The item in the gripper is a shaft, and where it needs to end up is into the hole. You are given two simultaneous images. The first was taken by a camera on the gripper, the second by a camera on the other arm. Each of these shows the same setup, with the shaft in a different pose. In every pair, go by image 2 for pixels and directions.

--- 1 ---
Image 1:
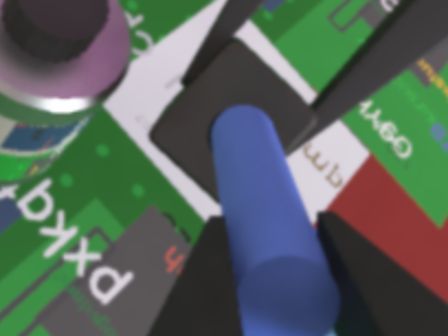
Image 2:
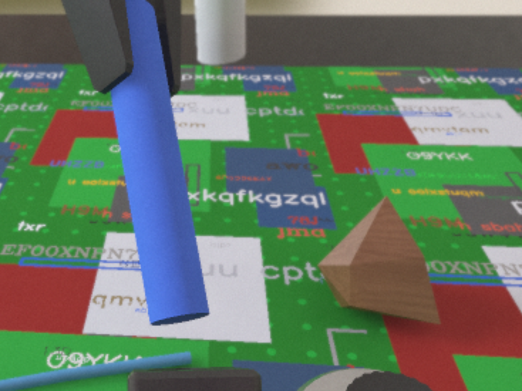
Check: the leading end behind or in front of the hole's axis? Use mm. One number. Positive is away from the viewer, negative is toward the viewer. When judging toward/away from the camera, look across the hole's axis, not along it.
-2.4

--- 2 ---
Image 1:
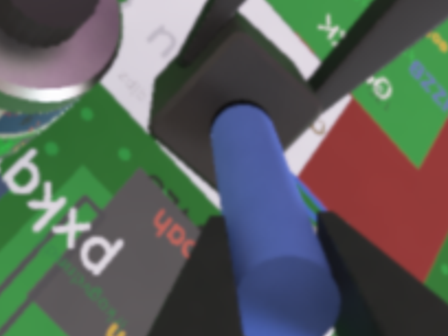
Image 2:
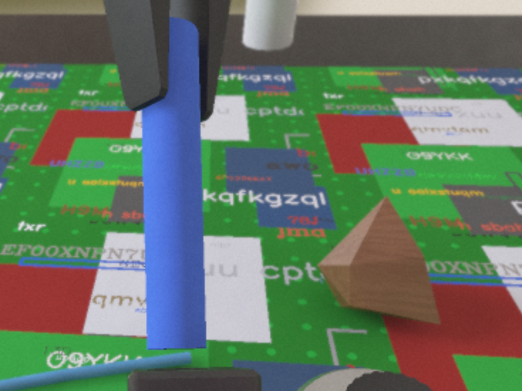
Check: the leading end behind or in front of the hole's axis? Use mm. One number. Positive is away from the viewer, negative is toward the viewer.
0.0
